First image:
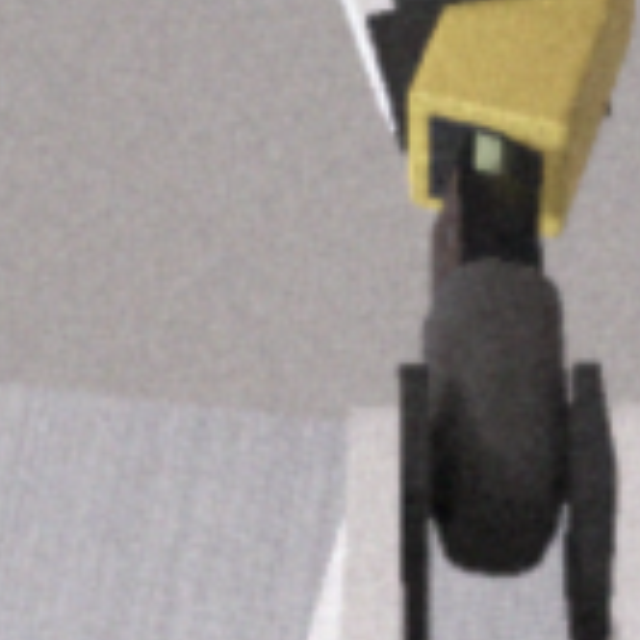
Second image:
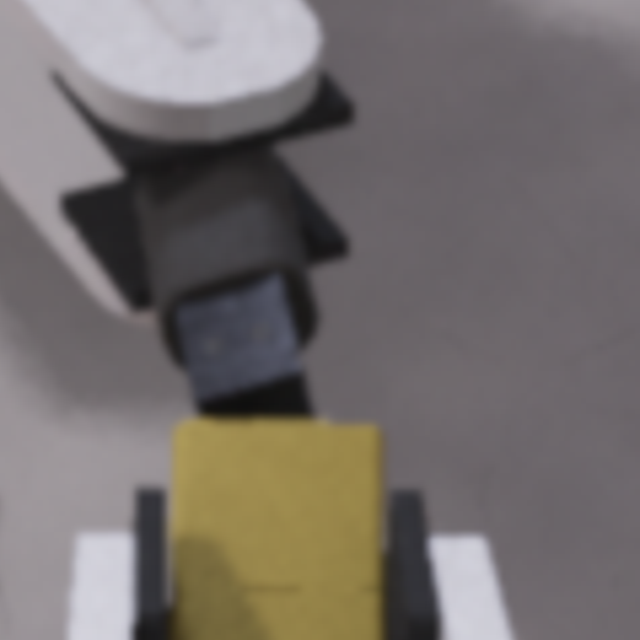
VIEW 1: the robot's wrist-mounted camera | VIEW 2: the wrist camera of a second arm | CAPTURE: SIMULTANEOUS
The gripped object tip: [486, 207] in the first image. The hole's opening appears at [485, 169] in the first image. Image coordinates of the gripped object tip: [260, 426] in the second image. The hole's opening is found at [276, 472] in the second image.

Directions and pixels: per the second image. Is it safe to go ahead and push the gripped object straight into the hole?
No. Swing the gripped object's rear end 7.9 deg right and 18.2 deg toward the camera, pivoting on its tip. Roll it 15.3 deg counterclockwise, as seen from its rear end. Shift the gripped object 1 mm right and 1 mm toward the camera. Then push it straight in.
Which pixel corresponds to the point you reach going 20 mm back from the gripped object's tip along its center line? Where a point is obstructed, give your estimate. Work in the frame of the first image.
[493, 388]
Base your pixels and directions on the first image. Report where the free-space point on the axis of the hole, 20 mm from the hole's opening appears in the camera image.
[412, 356]
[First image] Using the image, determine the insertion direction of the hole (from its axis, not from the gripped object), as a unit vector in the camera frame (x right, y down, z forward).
[0.30, -0.81, 0.51]
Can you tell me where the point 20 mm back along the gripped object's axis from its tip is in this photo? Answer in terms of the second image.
[226, 263]
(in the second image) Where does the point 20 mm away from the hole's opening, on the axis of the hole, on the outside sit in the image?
[278, 240]
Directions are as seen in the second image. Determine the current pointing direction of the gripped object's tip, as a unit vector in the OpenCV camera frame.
[0.13, 0.69, -0.71]
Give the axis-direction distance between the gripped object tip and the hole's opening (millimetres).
5 mm
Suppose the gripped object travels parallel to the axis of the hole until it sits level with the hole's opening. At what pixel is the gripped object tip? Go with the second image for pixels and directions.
[259, 482]
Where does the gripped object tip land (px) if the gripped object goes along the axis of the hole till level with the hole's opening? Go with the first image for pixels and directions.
[502, 164]
